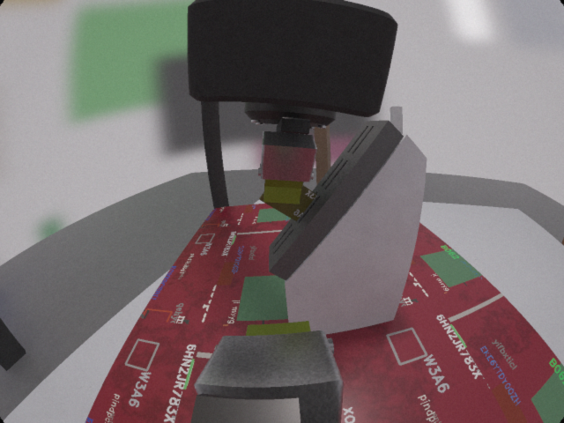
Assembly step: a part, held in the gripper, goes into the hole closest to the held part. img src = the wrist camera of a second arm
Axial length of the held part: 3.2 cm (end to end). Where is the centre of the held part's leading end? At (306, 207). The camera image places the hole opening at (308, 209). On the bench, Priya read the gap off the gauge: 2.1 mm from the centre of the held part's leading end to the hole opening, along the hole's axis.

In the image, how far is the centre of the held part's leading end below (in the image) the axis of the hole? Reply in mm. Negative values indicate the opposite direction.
-0.1

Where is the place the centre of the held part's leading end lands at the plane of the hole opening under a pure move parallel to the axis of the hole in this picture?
(308, 209)

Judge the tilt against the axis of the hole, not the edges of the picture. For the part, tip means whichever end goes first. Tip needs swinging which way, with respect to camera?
Toward the camera.

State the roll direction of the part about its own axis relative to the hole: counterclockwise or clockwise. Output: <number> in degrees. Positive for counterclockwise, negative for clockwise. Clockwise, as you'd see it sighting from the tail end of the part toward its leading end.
0.0

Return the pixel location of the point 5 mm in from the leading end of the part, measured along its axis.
(301, 204)

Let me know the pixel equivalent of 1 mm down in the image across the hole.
1.4

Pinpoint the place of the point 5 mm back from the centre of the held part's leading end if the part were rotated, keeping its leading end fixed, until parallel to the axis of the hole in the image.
(300, 204)

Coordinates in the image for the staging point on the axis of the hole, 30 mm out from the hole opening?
(273, 185)
